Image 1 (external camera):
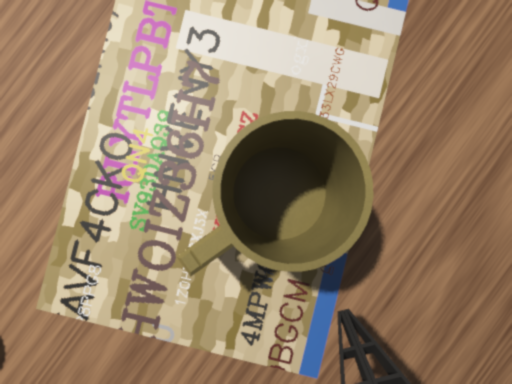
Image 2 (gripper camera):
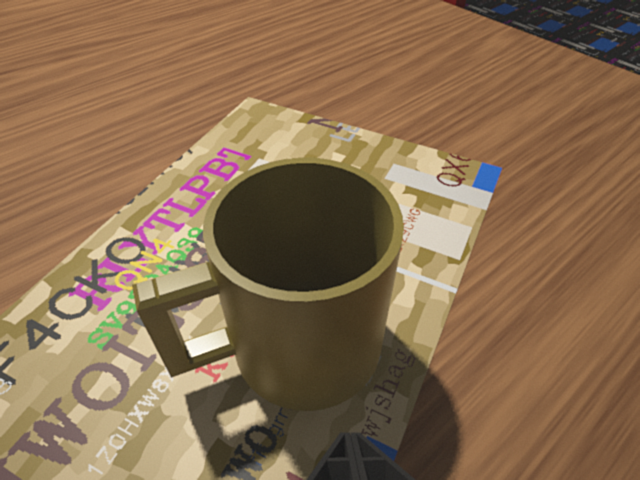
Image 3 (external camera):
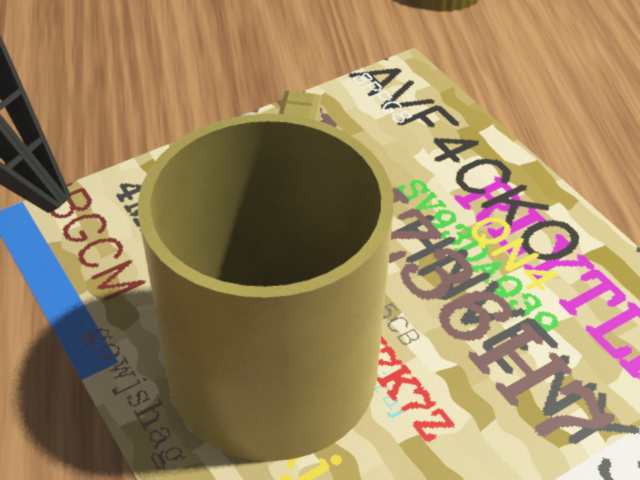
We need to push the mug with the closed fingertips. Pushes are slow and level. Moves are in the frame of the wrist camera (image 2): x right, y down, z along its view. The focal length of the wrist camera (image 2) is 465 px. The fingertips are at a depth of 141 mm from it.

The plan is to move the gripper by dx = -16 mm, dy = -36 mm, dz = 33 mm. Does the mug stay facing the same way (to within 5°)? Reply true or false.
true

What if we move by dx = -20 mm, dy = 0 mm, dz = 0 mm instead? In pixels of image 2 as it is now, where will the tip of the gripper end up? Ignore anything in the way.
[284, 445]

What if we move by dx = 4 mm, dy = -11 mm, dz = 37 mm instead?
[354, 374]

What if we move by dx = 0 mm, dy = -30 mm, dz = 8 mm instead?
[348, 339]

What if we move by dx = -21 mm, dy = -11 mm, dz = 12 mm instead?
[283, 396]
